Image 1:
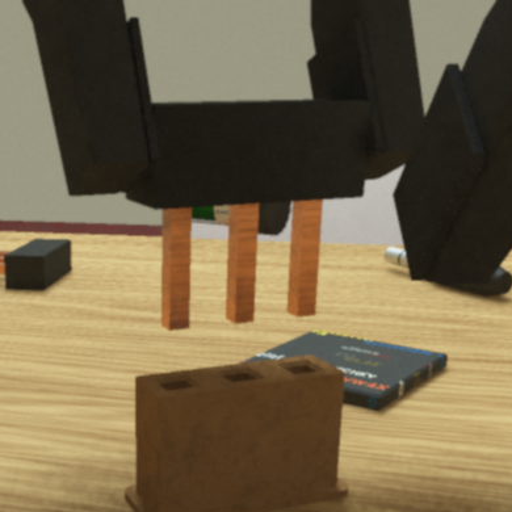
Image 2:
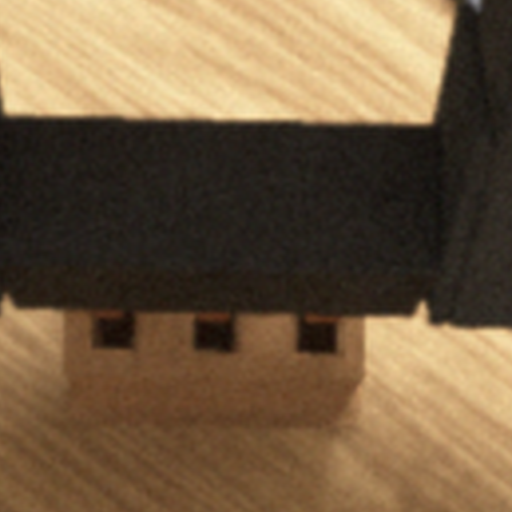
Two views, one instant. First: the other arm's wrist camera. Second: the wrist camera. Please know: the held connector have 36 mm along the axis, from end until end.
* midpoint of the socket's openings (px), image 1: (240, 374)
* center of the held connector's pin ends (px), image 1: (239, 320)
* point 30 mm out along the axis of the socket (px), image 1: (246, 201)
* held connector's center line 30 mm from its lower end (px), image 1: (246, 141)
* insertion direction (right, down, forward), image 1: [0.01, 0.96, 0.30]
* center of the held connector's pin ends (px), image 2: (213, 303)
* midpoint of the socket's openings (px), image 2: (214, 329)
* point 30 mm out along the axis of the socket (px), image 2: (216, 253)
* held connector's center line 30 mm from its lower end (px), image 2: (216, 216)
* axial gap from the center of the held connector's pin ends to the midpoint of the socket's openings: 9.7 mm
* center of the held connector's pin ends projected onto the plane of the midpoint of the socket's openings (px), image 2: (213, 324)
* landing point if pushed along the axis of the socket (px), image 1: (237, 373)
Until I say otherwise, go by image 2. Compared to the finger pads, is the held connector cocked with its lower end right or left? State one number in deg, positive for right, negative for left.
0
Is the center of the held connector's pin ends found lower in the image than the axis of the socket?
no
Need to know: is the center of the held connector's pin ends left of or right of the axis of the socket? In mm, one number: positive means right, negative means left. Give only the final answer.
-0.2
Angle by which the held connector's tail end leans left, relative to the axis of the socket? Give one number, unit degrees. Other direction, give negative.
0
